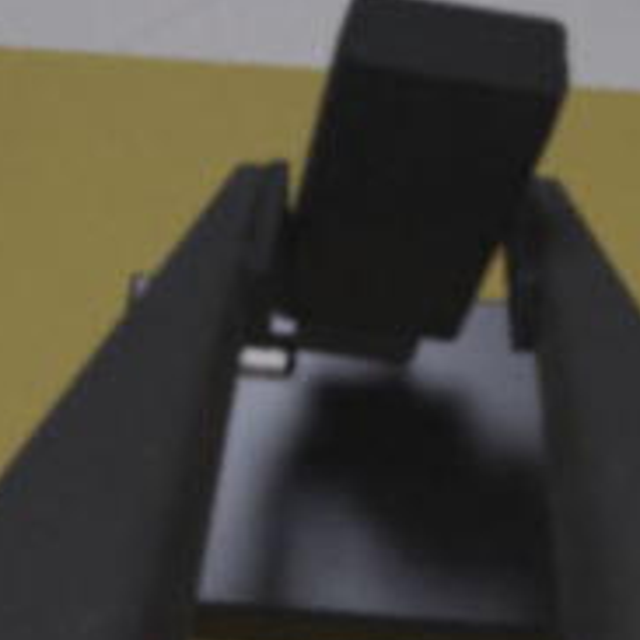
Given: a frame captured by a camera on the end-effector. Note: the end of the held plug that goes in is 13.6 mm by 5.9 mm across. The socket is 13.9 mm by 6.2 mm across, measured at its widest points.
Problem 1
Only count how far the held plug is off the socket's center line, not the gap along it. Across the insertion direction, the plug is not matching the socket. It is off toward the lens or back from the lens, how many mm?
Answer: Toward the lens, 2.5 mm.
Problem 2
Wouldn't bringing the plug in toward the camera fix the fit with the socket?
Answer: No
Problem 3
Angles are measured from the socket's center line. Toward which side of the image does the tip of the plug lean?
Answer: Left
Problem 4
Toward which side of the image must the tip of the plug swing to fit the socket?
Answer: Right
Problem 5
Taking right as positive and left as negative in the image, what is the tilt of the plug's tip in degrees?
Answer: -10°
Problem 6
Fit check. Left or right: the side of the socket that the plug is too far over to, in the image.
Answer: Right
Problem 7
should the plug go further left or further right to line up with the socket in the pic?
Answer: further left
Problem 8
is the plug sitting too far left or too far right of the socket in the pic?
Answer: too far right
